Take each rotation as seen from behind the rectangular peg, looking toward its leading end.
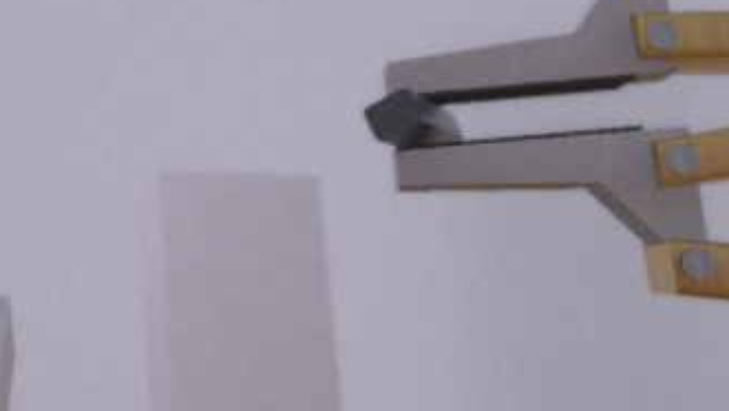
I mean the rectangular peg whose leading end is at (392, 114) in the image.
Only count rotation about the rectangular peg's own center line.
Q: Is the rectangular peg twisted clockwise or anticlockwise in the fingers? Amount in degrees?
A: clockwise, 19.9 degrees
